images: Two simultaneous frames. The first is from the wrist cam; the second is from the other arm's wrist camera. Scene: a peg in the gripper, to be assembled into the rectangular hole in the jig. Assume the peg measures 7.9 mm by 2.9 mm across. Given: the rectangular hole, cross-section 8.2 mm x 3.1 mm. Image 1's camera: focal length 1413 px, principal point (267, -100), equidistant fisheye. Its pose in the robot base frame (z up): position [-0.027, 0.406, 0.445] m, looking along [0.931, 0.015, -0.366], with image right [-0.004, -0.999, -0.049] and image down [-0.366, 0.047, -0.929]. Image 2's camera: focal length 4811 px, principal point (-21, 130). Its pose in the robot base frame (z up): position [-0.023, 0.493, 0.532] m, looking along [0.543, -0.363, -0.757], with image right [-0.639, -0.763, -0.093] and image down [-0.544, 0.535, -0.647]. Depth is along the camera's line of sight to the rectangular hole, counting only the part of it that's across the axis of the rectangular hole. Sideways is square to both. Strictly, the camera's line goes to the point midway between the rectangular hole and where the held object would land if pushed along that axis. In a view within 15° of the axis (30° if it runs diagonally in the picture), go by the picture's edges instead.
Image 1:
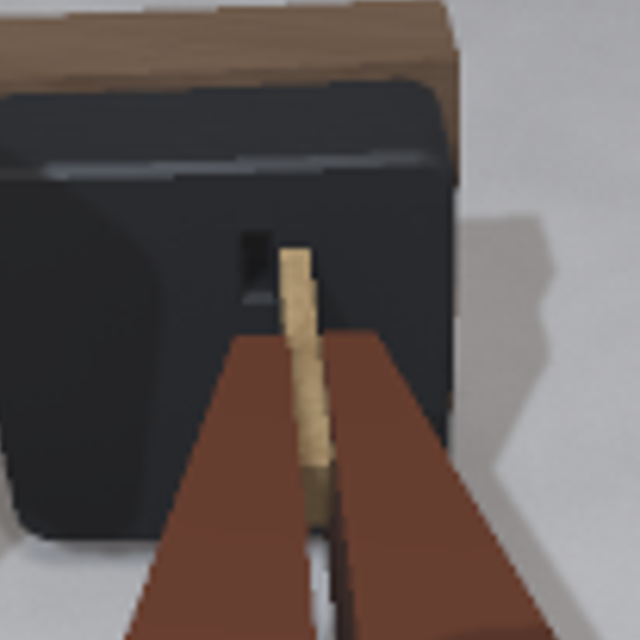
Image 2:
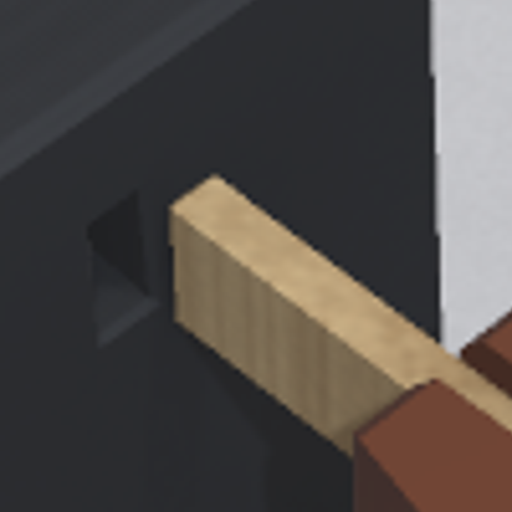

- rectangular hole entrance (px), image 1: (256, 267)
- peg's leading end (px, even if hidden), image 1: (294, 277)
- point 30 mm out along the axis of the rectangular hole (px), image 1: (255, 473)
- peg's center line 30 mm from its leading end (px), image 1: (313, 481)
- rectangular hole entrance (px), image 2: (124, 265)
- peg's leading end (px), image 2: (189, 243)
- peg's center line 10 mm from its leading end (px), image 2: (340, 360)
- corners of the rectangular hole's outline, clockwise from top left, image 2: (92, 228), (143, 191), (154, 302), (105, 338)
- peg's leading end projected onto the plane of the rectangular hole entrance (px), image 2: (186, 241)
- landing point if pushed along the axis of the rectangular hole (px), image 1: (293, 276)
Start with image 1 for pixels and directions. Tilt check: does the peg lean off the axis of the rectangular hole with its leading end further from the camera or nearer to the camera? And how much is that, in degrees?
further, 1 deg
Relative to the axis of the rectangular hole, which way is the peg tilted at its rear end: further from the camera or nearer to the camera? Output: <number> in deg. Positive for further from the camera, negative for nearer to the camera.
-1
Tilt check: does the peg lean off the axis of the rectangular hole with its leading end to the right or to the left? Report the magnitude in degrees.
left, 2 deg
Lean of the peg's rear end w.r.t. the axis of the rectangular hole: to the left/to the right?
right
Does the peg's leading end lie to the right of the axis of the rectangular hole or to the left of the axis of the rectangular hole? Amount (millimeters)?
right, 3.8 mm
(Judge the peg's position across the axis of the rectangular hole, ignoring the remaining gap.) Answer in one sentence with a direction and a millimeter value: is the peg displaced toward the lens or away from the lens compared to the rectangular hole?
It is displaced 1.3 mm away from the lens.
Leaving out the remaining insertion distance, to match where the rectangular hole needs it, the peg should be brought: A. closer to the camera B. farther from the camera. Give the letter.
A
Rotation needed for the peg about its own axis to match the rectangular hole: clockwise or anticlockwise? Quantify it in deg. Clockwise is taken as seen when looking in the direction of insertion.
anticlockwise, 3 deg
